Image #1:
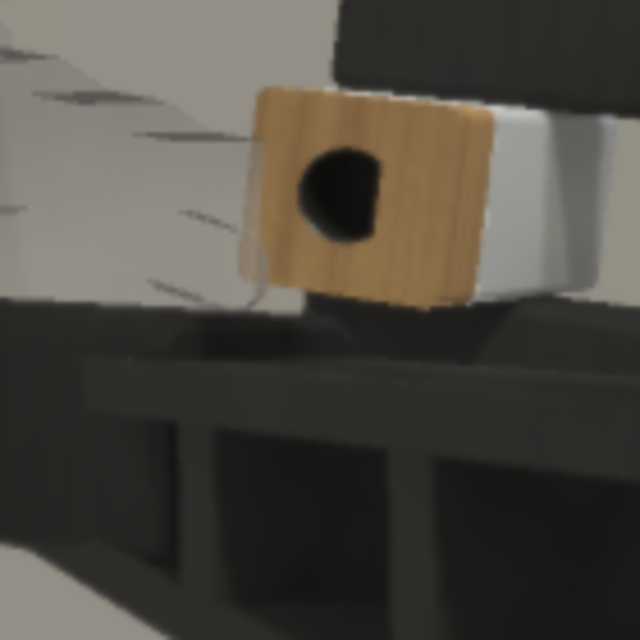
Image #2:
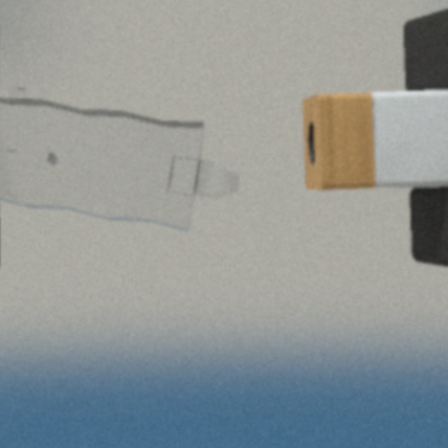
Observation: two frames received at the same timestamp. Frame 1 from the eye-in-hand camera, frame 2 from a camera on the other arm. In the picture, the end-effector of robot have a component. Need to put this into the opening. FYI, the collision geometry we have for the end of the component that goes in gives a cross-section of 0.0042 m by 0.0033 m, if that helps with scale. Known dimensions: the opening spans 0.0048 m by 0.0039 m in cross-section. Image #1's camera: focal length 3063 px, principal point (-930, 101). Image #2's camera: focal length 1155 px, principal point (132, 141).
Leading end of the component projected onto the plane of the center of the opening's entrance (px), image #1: (316, 274)
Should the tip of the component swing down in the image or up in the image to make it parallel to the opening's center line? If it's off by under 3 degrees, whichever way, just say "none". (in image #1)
Up
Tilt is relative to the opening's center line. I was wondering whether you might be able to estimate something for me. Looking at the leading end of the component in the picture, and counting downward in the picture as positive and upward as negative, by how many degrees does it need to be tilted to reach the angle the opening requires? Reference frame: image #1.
-11°
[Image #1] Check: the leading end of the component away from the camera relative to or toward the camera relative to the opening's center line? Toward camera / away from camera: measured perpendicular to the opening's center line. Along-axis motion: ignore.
Away
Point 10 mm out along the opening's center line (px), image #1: (275, 197)
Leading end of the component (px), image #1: (257, 278)
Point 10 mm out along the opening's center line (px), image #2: (223, 145)
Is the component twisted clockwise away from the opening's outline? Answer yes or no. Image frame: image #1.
No
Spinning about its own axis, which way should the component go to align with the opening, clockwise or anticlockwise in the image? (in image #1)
It should go clockwise.
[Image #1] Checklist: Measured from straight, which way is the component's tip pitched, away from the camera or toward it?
The tip is pitched 6° toward the camera.
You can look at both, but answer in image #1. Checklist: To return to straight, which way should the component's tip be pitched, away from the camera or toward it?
The tip should be pitched 6° away from the camera.
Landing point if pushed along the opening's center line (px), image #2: (311, 181)
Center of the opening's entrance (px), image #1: (345, 195)
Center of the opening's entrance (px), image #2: (311, 143)
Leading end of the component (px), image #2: (238, 183)
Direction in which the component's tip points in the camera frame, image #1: [0.74, 0.21, 0.65]
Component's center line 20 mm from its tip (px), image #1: (48, 206)
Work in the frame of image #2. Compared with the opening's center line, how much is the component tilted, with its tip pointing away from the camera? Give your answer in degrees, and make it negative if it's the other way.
-8
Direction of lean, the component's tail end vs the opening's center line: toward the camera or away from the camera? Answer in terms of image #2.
Away
